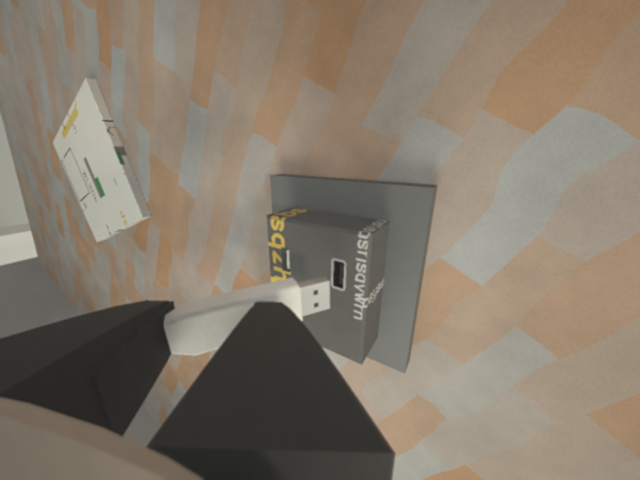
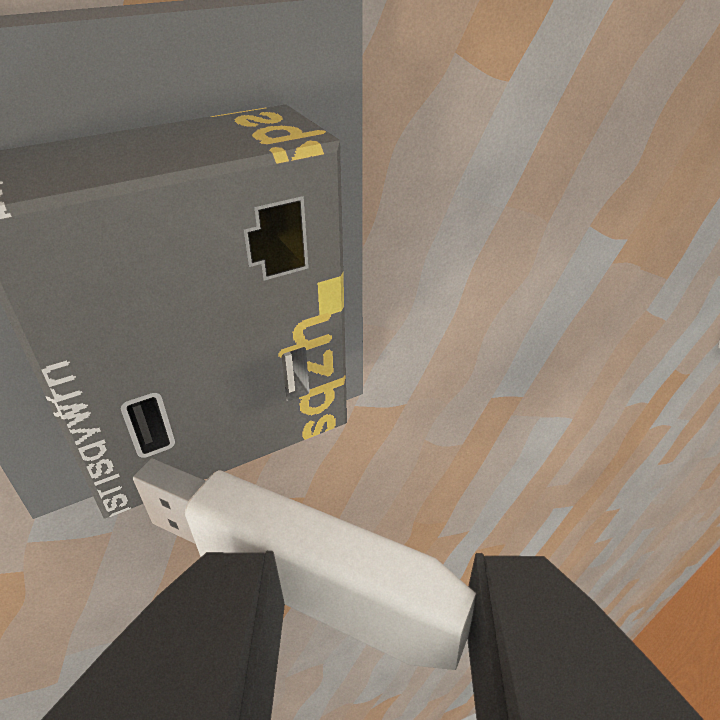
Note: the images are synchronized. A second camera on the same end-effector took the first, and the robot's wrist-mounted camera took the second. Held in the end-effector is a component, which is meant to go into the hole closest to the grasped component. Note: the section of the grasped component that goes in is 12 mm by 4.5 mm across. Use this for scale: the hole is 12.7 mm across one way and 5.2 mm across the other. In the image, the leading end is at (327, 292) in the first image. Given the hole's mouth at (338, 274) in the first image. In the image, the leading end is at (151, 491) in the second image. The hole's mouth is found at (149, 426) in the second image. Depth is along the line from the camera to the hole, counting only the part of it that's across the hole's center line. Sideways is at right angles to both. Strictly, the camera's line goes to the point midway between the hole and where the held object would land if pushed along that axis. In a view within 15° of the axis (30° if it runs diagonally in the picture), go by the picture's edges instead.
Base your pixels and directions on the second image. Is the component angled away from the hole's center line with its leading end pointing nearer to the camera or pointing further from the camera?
Further
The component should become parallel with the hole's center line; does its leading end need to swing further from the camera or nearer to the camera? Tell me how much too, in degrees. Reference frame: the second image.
Nearer, 2°
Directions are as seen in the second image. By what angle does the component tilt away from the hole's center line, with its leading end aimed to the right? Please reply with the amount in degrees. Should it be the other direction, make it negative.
-34
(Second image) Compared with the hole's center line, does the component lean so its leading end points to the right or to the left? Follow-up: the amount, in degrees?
Left, 34°
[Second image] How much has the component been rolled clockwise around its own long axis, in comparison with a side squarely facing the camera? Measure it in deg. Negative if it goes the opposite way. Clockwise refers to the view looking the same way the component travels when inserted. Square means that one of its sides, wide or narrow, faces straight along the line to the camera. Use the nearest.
26
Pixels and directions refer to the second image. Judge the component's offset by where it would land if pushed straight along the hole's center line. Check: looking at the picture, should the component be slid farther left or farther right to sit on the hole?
Farther right
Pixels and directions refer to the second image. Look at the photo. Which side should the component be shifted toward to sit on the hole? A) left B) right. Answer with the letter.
B
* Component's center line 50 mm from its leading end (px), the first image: (180, 331)
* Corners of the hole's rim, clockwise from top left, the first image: (333, 259), (344, 262), (343, 289), (332, 285)
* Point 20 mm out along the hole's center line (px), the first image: (313, 295)
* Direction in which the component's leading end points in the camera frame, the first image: [0.91, -0.16, 0.37]
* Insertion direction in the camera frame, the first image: [0.52, -0.28, 0.80]
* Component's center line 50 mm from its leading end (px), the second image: (443, 622)
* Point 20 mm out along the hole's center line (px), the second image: (179, 506)
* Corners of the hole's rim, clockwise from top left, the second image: (125, 405), (155, 395), (170, 444), (143, 454)
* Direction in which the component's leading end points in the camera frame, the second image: [-0.89, -0.26, 0.37]
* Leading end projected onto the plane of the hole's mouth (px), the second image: (131, 432)
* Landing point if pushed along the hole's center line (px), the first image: (344, 276)
